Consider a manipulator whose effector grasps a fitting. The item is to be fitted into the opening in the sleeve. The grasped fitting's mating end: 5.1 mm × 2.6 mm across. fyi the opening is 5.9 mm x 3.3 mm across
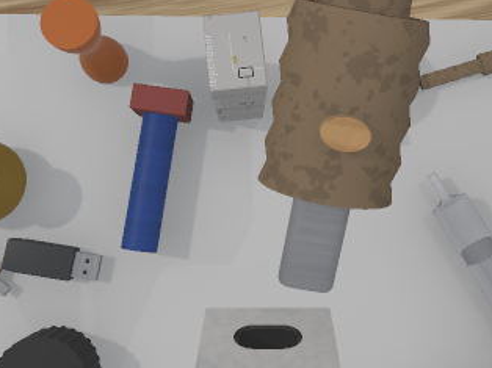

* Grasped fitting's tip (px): (304, 283)
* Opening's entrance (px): (267, 336)
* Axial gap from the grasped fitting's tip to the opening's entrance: 5.4 mm
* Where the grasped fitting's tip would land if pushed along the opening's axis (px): (304, 335)
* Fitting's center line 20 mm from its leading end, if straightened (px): (308, 67)
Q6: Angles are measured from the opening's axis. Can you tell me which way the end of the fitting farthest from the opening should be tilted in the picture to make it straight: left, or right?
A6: Left
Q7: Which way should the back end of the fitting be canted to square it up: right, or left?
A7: It should be canted left.
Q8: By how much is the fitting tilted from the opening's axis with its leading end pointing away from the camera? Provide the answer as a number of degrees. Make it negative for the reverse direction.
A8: 0
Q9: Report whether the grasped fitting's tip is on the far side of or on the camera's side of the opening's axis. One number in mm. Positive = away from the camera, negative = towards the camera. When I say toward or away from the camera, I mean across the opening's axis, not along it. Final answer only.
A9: 0.2
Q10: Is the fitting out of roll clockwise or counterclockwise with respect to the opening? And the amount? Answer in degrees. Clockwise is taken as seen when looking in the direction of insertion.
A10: 0°
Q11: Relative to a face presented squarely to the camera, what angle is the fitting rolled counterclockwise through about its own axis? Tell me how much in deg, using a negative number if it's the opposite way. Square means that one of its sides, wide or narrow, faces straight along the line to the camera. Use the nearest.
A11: 9
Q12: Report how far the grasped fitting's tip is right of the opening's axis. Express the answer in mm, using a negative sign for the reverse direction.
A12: 3.4
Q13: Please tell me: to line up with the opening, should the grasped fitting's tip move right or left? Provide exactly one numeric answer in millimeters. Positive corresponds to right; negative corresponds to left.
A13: -3.4
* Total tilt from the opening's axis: 10°
